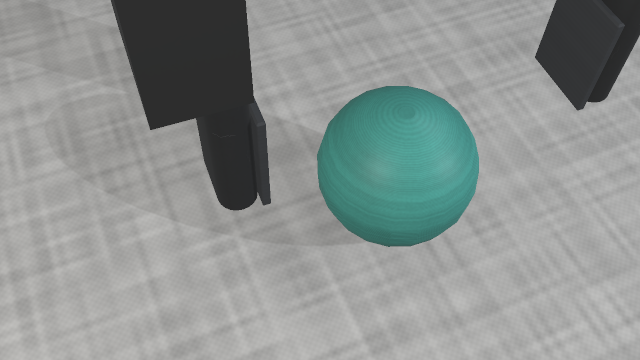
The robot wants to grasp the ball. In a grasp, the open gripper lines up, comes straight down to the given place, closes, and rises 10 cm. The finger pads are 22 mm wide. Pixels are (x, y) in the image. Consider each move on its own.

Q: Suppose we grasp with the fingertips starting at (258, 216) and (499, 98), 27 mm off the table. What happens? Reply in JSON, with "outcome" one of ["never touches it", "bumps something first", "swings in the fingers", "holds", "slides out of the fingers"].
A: {"outcome": "holds"}

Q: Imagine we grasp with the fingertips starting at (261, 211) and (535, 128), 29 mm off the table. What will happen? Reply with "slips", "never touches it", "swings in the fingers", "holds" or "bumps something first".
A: holds

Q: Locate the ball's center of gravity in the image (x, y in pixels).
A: (396, 166)

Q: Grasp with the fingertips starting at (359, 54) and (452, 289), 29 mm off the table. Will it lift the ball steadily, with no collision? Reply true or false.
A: true
